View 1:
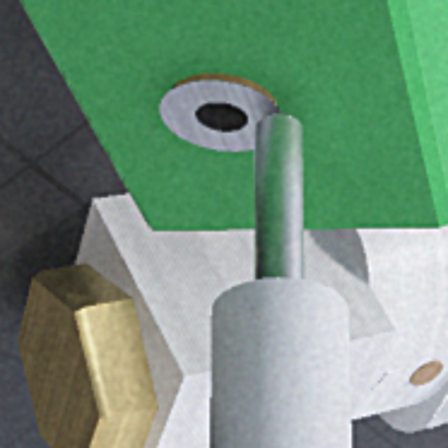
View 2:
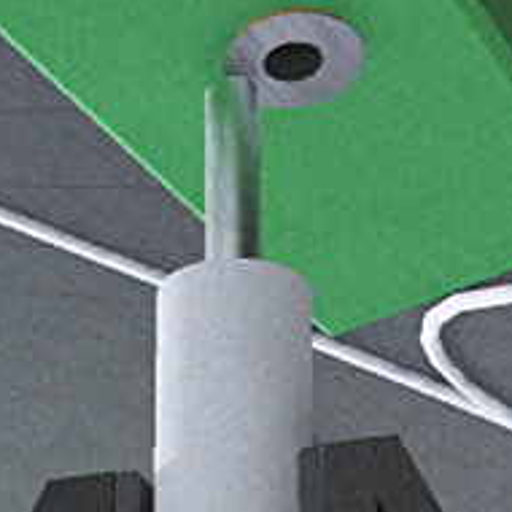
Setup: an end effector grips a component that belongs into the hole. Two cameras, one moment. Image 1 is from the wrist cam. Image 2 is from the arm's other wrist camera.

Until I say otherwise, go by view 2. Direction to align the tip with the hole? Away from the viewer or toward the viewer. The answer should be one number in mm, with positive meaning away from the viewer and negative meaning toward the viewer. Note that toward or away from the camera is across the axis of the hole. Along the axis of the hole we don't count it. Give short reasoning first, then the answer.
View 2: tip at (233, 85), hole at (293, 61)
View 1: tip at (278, 122), hole at (221, 116)
Let g be the gap along the axis, d the offset away from view 2's camera, and s the offset to the right in view 2
s ≈ -4.7 mm
In view 2 it looks 1.0 mm out along the axis: 0.76 g + 0.65 d + 0.01 s = 1.0
In view 1 it looks -0.2 mm out along the axis: 0.84 g - 0.54 d - 0.05 s = -0.2
Solving: g = 0.3 mm, d = 1.3 mm
Answer: -1.3
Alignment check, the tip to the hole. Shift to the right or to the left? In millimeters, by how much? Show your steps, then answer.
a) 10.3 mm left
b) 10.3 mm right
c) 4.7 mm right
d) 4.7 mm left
Tip at (233, 85), hole at (293, 61)
Gap along the axis ≈ 0.3 mm
Pushed straight in, it lands at (232, 82)
Its miss has a component of 62.4 px to the left
Scale that way ≈ 13.41 px/mm
Offset = 62.4 / 13.41 = 4.7 mm
Answer: c
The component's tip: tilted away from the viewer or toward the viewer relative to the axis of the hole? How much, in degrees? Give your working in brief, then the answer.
Tip at (233, 85)
30 mm back along its center line: (235, 452)
If it were straight, that would be at (276, 435)
The difference has a component of 14.1 px away from the viewer
At about 7.0 px/mm, that's 14.1 / 7.0 = 2.0 mm
Its rear end leans asin(2.0 / 30) = 4° that way, so its tip points toward the viewer
Answer: Toward, 4°
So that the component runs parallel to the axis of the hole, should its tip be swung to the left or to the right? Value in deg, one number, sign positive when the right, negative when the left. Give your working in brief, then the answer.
Tip at (233, 85)
30 mm back along its center line: (235, 452)
If it were straight, that would be at (276, 435)
The difference has a component of 44.0 px to the left
At about 14.87 px/mm, that's 44.0 / 14.87 = 3.0 mm
Its rear end leans asin(3.0 / 30) = 6° that way, so its tip points to the right
Answer: -6
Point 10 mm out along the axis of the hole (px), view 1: (207, 220)
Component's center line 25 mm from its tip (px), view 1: (280, 391)
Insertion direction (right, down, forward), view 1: [0.10, -0.92, 0.37]
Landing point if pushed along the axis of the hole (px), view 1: (278, 119)
